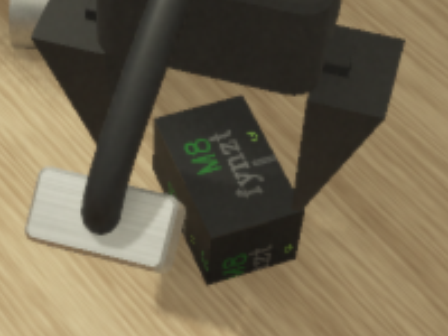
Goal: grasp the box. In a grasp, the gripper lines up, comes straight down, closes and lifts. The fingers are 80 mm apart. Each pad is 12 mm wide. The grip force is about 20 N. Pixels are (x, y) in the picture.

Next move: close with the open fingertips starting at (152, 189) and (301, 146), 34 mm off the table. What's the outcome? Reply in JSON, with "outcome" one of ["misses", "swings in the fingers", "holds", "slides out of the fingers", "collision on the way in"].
{"outcome": "holds"}
